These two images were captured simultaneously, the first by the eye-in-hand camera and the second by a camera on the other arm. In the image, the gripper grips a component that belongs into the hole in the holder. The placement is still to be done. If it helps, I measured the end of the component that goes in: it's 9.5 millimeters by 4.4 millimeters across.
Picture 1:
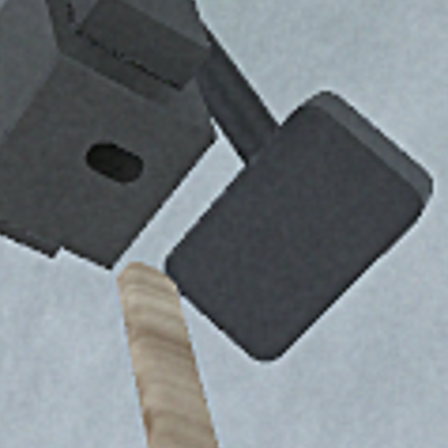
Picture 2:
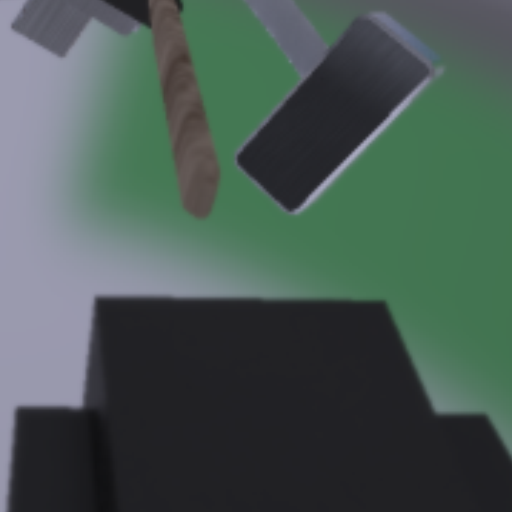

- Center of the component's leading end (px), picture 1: (144, 272)
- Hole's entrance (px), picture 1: (114, 162)
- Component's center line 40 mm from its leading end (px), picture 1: (181, 436)
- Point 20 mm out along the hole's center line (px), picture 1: (134, 232)
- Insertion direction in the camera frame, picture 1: [-0.07, -0.67, 0.74]
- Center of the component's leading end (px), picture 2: (204, 203)
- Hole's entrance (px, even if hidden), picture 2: (251, 370)
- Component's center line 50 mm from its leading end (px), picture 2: (172, 57)
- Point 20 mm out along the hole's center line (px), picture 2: (218, 250)
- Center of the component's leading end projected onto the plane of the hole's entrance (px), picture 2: (249, 372)
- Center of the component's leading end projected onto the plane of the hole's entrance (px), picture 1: (113, 163)
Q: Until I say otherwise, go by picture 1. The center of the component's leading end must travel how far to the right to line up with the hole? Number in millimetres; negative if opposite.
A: 0.3
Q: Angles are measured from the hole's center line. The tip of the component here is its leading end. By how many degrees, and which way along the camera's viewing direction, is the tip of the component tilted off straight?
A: 8° away from the camera
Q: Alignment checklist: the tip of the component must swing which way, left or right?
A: left
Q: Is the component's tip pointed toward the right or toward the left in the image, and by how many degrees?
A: Toward the right, 2°
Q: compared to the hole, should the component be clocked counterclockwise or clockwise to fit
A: clockwise
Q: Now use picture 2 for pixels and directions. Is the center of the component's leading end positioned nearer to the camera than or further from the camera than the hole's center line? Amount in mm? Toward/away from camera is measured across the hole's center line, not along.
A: Further, 0.2 mm
